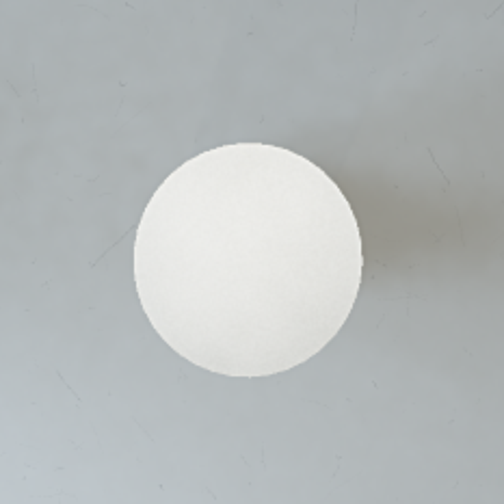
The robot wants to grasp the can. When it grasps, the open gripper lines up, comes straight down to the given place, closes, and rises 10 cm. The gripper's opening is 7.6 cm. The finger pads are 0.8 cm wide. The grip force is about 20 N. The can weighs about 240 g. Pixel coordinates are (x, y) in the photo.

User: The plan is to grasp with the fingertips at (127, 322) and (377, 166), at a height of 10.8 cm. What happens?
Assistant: It's held firmly, and lifts cleanly.
